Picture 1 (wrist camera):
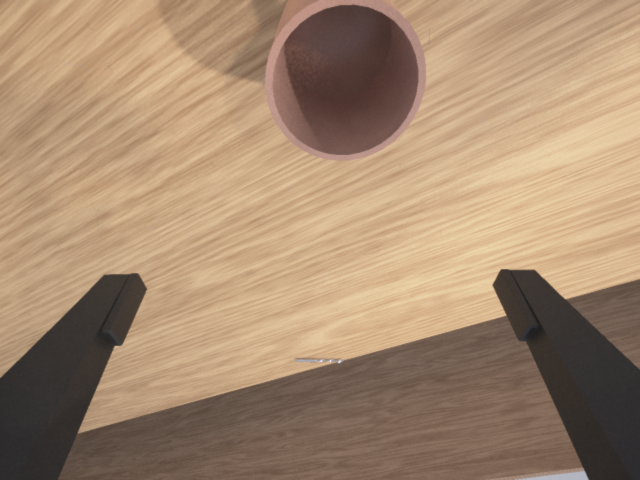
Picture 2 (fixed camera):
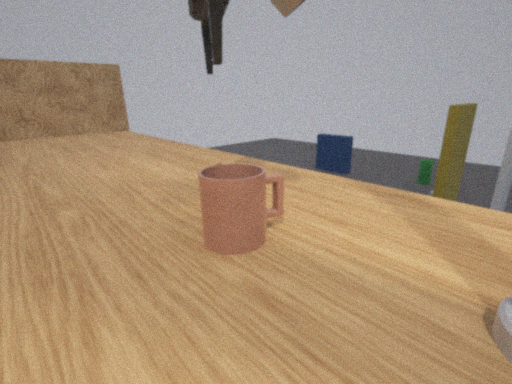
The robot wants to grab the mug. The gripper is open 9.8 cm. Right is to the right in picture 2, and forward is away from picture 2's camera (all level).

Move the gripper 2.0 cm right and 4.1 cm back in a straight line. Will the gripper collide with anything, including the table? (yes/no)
no
